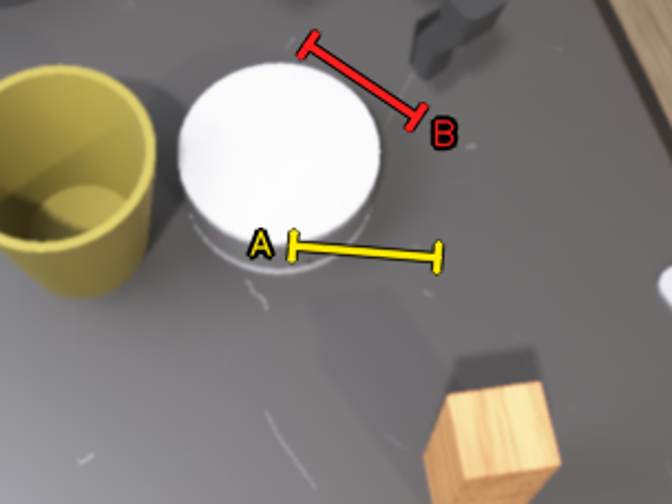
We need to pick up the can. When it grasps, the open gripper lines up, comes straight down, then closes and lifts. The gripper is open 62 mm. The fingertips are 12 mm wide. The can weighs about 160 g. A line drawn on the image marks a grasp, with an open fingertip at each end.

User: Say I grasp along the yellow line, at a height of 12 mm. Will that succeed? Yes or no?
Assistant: No
